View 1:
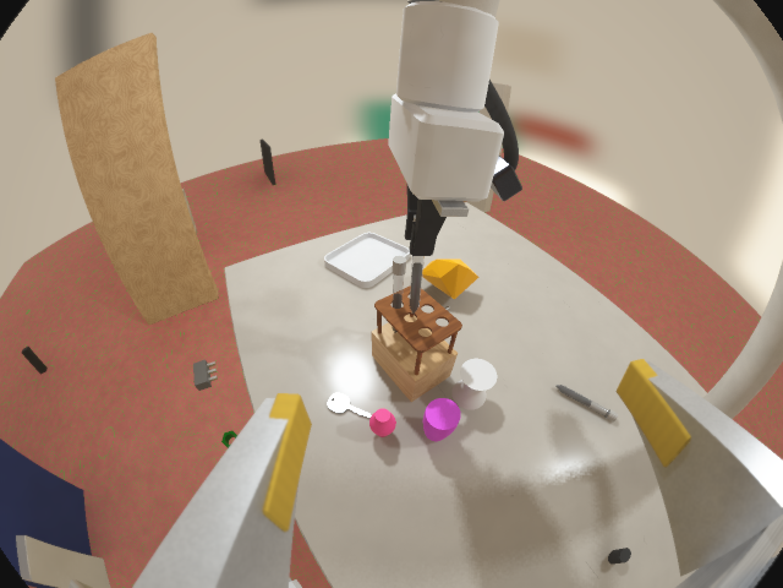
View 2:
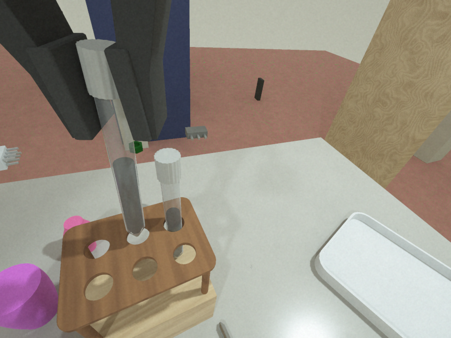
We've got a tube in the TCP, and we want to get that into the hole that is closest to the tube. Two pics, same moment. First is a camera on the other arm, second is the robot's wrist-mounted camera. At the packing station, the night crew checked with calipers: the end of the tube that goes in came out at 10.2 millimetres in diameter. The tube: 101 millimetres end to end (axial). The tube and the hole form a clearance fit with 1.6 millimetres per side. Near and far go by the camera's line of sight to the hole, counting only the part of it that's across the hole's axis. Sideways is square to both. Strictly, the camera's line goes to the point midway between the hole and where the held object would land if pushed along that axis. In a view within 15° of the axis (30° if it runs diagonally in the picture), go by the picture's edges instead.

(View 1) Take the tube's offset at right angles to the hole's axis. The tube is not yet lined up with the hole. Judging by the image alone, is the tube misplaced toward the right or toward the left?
Toward the right

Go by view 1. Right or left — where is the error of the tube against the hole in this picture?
Right

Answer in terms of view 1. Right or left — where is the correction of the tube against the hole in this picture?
Left

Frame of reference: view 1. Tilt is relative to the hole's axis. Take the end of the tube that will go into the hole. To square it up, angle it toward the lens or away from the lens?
Away from the lens

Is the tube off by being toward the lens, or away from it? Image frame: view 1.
Away from the lens, 2 mm.

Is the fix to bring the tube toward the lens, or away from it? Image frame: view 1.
Toward the lens, 2 mm.

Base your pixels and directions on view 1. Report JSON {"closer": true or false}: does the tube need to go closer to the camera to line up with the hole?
{"closer": true}
